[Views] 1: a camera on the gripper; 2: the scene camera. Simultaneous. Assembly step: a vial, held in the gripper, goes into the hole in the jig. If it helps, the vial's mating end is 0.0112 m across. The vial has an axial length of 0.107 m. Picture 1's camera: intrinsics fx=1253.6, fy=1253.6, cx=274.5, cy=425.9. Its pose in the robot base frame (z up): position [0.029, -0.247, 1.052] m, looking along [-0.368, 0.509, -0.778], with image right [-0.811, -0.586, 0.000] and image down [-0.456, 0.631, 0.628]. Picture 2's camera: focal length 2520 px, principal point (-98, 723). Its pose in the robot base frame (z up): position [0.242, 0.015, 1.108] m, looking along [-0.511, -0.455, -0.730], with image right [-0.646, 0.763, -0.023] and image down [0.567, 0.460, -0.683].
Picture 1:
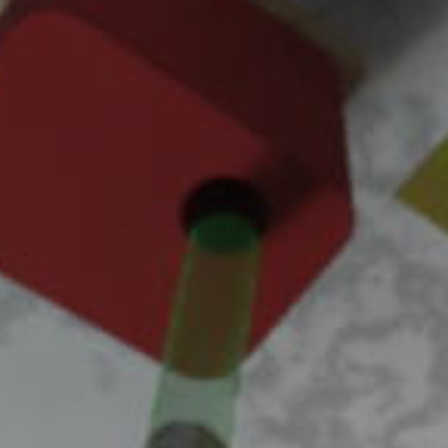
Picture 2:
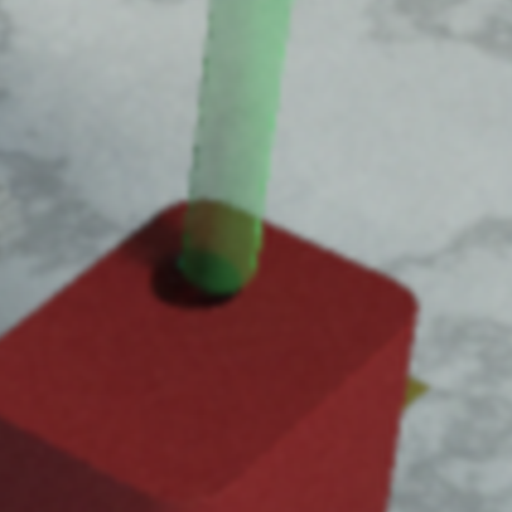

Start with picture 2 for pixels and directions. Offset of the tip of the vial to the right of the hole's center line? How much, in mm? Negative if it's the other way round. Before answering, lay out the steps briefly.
Leading end at (217, 270), hole at (193, 279)
Gap along the axis ≈ 1.8 mm
Pushed straight in, it lands at (216, 280)
Its miss has a component of 23.1 px to the right
Scale that way ≈ 6.51 px/mm
Offset = 23.1 / 6.51 = 3.5 mm
=> +3.5
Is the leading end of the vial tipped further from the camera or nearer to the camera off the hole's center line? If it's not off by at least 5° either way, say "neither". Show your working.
If it were straight, the vial would be seen about 53° from end-on
It's seen about 50° from end-on
Its tail end leans 53 - 50 = 3° nearer to the camera, so its leading end points further from the camera
=> neither
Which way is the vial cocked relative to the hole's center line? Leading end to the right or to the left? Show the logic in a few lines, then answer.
Leading end at (217, 270)
30 mm back along its center line: (237, 109)
If it were straight, that would be at (231, 100)
The difference has a component of 6.6 px to the right
At about 6.95 px/mm, that's 6.6 / 6.95 = 0.9 mm
Its tail end leans asin(0.9 / 30) = 2° that way, so its leading end points to the left
=> left
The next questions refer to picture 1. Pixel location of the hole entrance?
(225, 215)
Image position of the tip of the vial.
(225, 239)
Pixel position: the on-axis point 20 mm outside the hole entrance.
(221, 280)
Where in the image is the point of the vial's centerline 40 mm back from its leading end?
(198, 391)
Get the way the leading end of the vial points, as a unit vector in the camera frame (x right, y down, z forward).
[0.07, -0.65, 0.76]
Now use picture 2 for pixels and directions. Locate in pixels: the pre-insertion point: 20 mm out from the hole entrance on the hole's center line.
(201, 169)
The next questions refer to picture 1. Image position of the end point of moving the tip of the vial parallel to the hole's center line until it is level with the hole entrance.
(225, 234)
